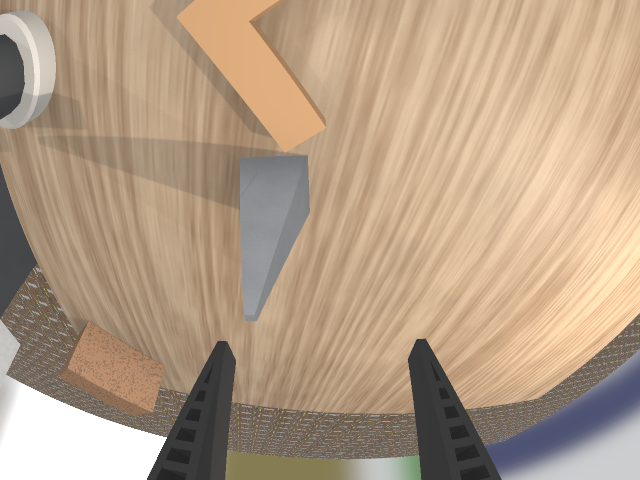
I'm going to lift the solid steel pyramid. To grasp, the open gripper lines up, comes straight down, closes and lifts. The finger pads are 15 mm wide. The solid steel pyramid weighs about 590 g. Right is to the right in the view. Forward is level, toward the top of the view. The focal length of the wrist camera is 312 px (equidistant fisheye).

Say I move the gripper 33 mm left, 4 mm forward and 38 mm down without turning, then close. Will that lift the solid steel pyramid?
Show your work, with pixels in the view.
Open fingertips: [180, 274] and [326, 275]
Their height above the table: 85 mm
Way in: clear.
The fingers overlap it by 22 mm from their tips.
Width at the pads: 12 mm
Once gripped, the pads press on it about 10° from head-on.
Weight: about 590 g
Center of mass: [270, 210], 0 mm horizontally from the middle of where it's gripped
The pads can hold that.
Answer: Yes

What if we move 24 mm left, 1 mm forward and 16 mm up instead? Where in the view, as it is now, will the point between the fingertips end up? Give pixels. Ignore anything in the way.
[255, 388]

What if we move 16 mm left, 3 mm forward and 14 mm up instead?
[277, 382]

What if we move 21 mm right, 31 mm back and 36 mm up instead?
[374, 457]

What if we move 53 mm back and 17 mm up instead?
[321, 431]
